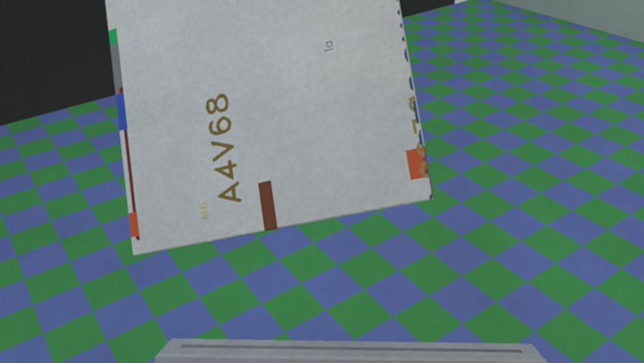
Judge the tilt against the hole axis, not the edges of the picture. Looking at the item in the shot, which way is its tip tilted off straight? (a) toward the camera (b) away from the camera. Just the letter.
a
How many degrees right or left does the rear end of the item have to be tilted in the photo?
9° right.
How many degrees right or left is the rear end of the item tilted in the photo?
9° left.
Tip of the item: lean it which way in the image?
Left
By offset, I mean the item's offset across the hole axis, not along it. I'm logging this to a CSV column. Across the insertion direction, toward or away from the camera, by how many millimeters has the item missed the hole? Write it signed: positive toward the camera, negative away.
-1.8
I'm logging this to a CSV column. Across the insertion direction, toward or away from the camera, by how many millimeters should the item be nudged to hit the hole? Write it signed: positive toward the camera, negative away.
1.8
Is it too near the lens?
No
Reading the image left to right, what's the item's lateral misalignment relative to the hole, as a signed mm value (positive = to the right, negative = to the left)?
-13.3 mm
